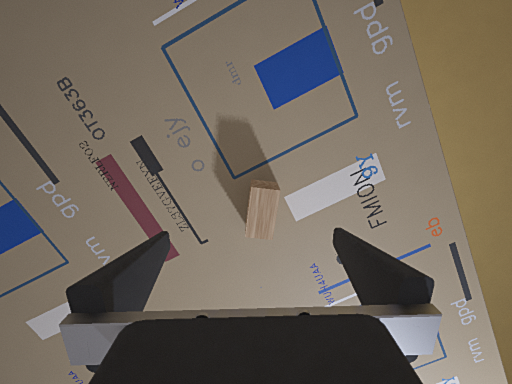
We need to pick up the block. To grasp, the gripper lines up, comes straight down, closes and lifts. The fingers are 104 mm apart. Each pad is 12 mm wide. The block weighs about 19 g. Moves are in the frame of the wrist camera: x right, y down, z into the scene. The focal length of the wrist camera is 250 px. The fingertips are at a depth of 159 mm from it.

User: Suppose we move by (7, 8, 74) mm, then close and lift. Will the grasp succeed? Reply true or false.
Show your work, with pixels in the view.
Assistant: Open fingertips: (205, 232) and (316, 230)
Their height above the table: 16 mm
Way in: clear.
The fingers overlap it by 11 mm from their tips.
Width at the pads: 24 mm
Once gripped, the pads press on it head-on.
Weight: about 19 g
Center of mass: (261, 208), 21 mm horizontally from the middle of where it's gripped
The pads can hold that.
Answer: true

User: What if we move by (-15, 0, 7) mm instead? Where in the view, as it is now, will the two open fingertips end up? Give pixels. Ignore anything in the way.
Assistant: (151, 237) and (307, 234)

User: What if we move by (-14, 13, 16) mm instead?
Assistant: (157, 253) and (305, 250)
